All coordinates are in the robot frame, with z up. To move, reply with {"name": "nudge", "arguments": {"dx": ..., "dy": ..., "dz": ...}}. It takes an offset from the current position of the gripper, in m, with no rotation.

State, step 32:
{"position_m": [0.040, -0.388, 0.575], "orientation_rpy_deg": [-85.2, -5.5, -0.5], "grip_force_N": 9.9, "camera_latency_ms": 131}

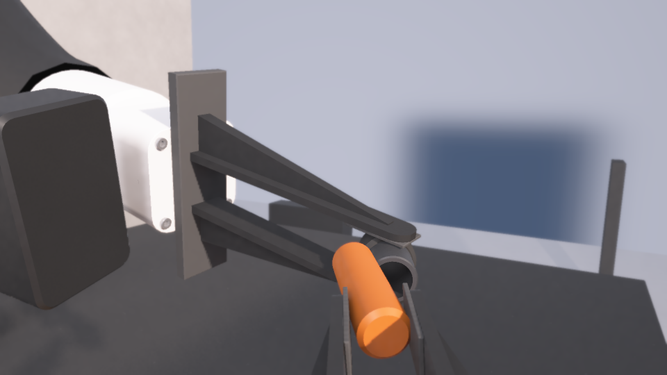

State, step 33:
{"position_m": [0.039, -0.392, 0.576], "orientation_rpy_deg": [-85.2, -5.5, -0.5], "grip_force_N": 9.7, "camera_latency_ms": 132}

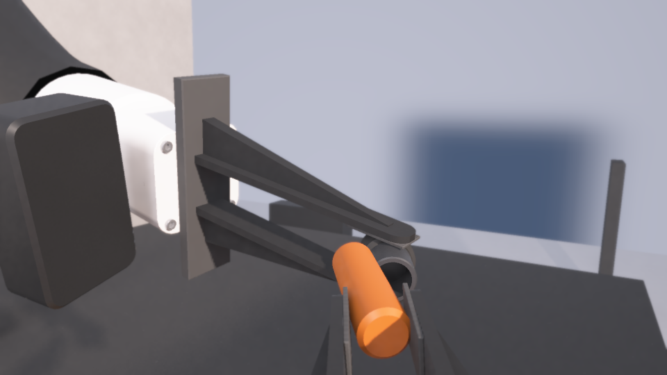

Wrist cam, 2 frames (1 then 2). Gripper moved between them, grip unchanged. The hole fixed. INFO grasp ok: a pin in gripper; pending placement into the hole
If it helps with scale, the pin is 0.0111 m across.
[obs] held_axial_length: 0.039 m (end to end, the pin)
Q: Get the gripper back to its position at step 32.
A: {"name": "nudge", "arguments": {"dx": 0.001, "dy": 0.004, "dz": -0.001}}
